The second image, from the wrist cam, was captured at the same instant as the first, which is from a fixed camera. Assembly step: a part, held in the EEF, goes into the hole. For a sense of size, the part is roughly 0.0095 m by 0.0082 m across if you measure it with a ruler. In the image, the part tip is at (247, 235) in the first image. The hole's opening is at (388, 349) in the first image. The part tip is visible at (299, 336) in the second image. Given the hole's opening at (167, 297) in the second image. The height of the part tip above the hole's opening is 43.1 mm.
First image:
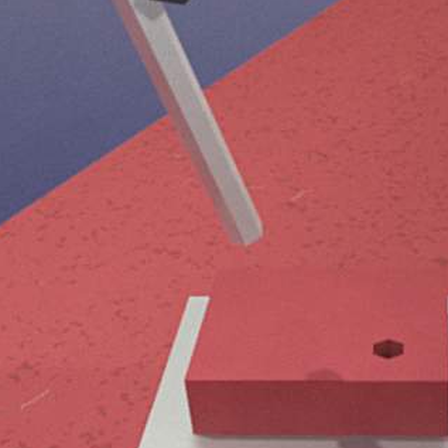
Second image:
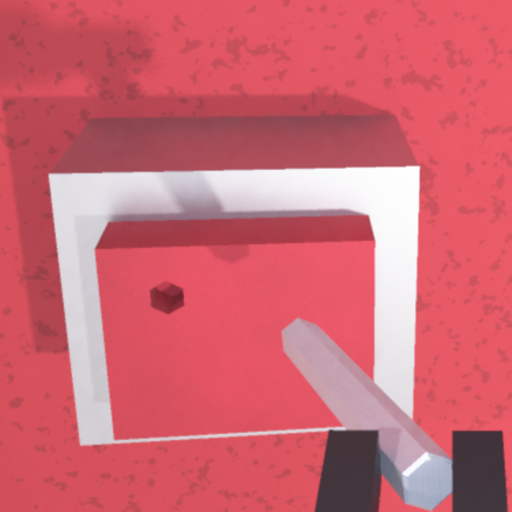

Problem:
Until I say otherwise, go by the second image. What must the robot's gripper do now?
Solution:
Tilt the part's rear end 11° left and 14° to the far side, pivoting on its leading end. Roll it 3° clockwise, as seen from its rear end. Move the part 33 mm left and 15 mm to the far side. Then push it straight in.
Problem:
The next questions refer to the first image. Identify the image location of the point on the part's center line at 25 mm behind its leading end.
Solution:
(212, 160)
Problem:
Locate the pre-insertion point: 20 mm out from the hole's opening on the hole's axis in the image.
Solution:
(386, 290)
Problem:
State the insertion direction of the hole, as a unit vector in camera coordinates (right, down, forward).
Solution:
[0.04, 0.81, 0.58]
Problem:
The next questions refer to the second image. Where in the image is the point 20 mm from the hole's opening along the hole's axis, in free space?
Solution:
(157, 332)
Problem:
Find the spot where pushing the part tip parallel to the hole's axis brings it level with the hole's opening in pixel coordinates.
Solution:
(296, 261)
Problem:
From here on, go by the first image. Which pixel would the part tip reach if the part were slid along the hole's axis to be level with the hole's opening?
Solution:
(262, 368)
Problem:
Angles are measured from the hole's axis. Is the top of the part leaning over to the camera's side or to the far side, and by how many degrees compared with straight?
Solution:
To the camera's side, 10 degrees.
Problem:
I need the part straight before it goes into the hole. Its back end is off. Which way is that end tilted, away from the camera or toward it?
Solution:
Toward the camera.
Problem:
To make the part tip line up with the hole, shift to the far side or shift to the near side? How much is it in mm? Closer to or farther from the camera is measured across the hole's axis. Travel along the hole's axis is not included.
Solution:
5 mm to the far side
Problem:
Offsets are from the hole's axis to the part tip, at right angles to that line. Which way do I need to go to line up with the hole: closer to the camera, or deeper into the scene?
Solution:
Deeper into the scene.
